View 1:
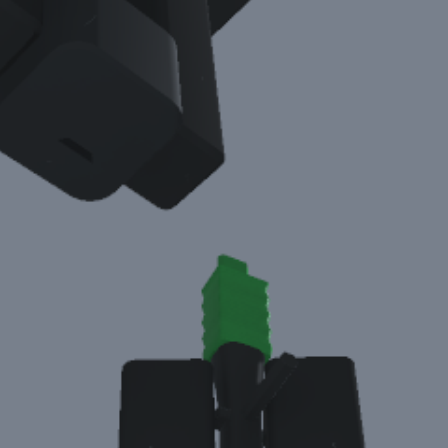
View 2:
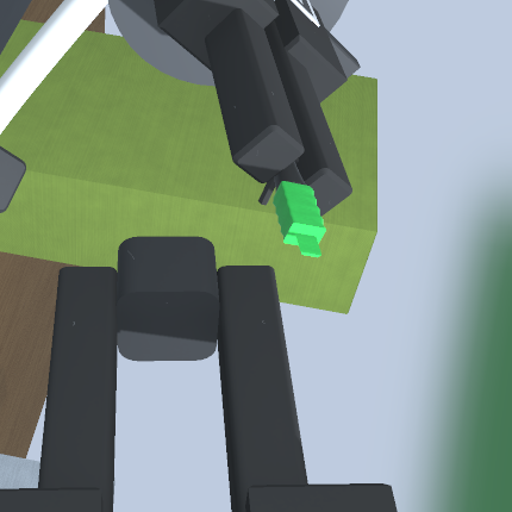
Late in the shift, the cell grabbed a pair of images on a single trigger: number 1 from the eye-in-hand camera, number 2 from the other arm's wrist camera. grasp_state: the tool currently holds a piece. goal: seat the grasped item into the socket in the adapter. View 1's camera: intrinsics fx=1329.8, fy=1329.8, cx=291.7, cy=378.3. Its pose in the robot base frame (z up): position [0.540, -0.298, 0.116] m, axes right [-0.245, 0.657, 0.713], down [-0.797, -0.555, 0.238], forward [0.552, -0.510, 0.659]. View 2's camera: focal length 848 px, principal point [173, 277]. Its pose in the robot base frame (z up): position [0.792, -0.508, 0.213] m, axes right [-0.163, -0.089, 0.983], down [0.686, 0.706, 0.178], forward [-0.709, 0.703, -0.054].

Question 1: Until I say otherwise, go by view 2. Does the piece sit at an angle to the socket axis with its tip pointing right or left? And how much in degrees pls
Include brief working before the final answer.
Tip at [310, 254]
20 mm back along its center line: [292, 193]
If it were straight, that would be at [298, 193]
The difference has a component of 5.9 px left
At about 4.51 px/mm, that's 5.9 / 4.51 = 1.3 mm
Its rear end leans asin(1.3 / 20) = 4° that way, so its tip points right
So: Right, 4°
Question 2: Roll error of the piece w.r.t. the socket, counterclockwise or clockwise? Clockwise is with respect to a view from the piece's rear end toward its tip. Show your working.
Across its tip, its midline runs from [300, 253] to [320, 256]
Matched to the socket, that would run from [299, 255] to [321, 254]
So it's rolled about 16° counterclockwise
So: Counterclockwise
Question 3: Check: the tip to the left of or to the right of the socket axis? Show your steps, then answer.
Tip at [310, 254], socket at [172, 260]
Gap along the axis ≈ 0.3 mm
Pushed straight in, it lands at [310, 255]
Its miss has a component of 137.5 px right
Scale that way ≈ 4.85 px/mm
Offset = 137.5 / 4.85 = 28.4 mm
So: Right
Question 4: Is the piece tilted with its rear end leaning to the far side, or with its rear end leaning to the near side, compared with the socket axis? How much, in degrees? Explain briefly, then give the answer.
Tip at [310, 254]
20 mm back along its center line: [292, 193]
If it were straight, that would be at [298, 193]
The difference has a component of 0.9 px to the near side
At about 3.43 px/mm, that's 0.9 / 3.43 = 0.3 mm
Its rear end leans asin(0.3 / 20) = 1° that way, so its tip points to the far side
So: Near side, 1°
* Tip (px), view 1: [233, 260]
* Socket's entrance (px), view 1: [77, 148]
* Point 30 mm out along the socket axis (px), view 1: [77, 313]
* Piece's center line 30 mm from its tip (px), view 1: [239, 414]
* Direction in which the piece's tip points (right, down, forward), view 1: [-0.06, -0.71, 0.70]
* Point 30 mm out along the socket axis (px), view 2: [169, 170]
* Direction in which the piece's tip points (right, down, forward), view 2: [0.09, 0.71, -0.70]
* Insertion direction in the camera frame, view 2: [0.03, 0.71, -0.71]
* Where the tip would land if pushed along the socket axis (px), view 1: [233, 258]
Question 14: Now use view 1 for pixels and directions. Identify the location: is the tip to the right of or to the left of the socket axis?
Right
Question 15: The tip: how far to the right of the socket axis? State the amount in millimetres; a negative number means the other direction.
20.0
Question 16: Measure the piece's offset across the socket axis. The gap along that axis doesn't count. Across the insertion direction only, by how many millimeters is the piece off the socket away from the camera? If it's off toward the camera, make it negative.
+20.5 mm
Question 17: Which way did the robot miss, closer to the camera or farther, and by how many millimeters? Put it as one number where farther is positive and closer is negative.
+20.5 mm
